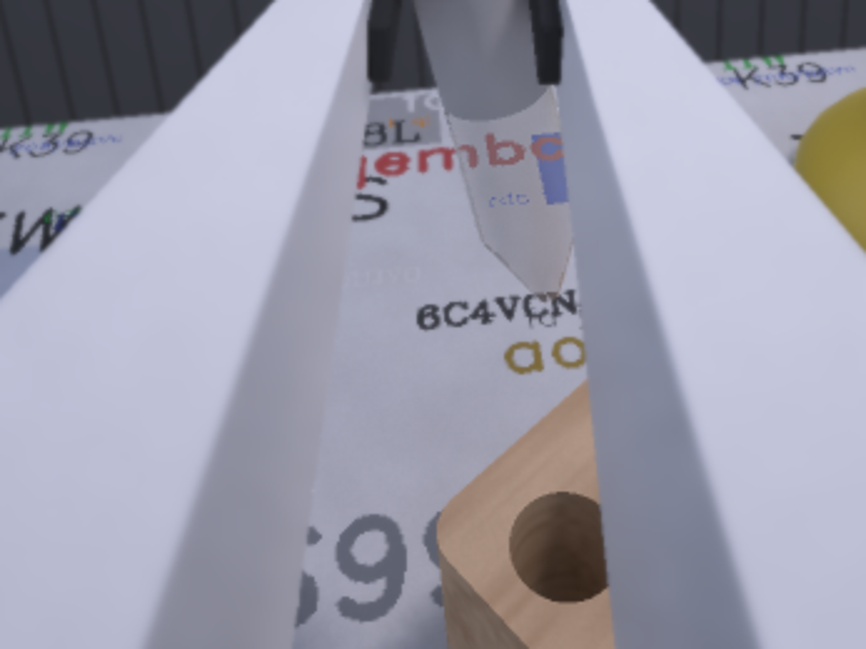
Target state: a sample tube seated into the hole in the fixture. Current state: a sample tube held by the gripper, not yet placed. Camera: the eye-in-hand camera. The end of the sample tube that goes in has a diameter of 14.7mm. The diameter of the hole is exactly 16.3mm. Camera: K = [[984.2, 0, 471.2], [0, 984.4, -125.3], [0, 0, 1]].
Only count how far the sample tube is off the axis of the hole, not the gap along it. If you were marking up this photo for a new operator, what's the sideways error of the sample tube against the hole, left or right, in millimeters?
Left, 1 mm
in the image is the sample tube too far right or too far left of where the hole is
too far left
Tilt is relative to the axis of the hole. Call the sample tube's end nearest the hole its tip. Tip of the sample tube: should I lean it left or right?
Left.
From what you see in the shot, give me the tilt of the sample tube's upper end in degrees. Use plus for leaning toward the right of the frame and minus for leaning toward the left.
-9.4°
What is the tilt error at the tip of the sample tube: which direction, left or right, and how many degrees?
Right, 9.4°
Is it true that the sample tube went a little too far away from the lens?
Yes
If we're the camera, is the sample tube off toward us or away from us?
away from us
